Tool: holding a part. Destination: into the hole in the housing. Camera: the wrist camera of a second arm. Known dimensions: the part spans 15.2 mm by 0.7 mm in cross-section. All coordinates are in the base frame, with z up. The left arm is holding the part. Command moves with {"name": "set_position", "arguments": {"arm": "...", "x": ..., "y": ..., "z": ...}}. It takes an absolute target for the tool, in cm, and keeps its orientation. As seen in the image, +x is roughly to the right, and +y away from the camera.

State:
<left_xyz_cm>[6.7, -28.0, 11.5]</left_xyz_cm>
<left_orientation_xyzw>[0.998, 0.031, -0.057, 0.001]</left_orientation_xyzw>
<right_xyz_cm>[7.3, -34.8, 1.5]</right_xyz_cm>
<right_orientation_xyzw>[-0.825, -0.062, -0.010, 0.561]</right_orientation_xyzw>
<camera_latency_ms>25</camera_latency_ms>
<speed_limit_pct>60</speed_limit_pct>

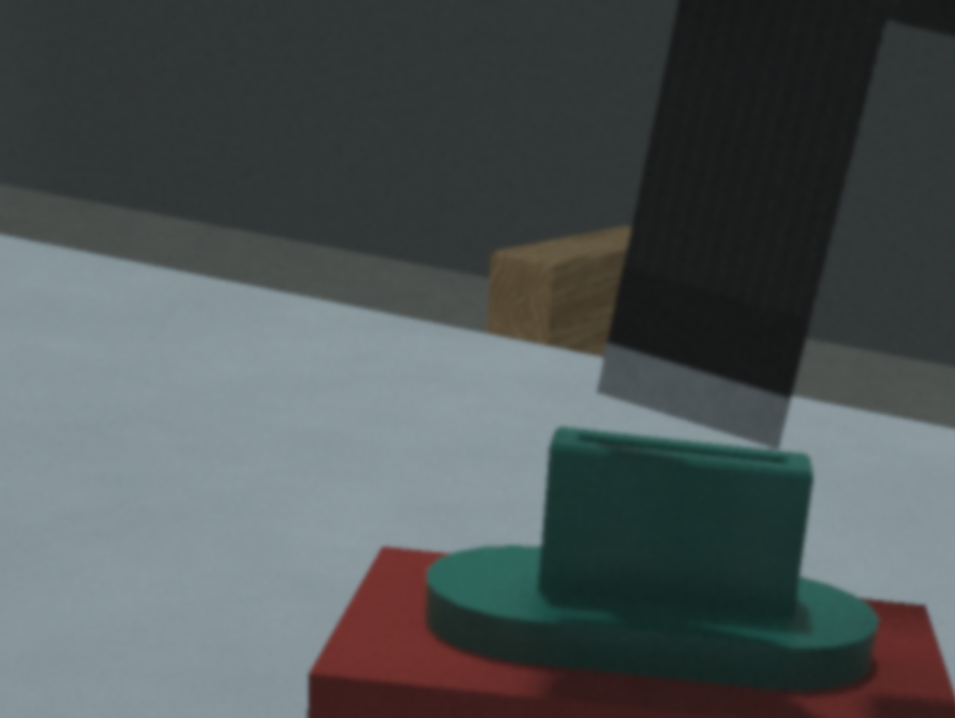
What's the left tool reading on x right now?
6.7 cm

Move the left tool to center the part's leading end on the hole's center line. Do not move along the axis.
{"name": "set_position", "arguments": {"arm": "left", "x": 6.7, "y": -27.7, "z": 11.5}}
